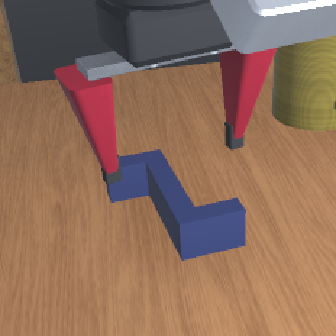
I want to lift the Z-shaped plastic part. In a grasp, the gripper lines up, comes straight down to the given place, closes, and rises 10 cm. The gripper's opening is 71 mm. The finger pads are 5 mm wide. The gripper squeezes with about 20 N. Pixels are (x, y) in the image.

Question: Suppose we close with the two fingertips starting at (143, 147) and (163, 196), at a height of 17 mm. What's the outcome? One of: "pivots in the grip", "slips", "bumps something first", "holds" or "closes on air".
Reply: bumps something first
